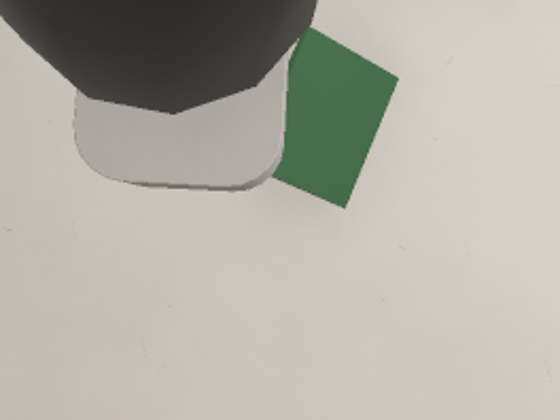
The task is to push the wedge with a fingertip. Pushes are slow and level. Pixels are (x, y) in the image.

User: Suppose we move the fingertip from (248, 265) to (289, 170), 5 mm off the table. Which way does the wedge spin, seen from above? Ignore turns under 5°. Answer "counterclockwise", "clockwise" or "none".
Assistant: none
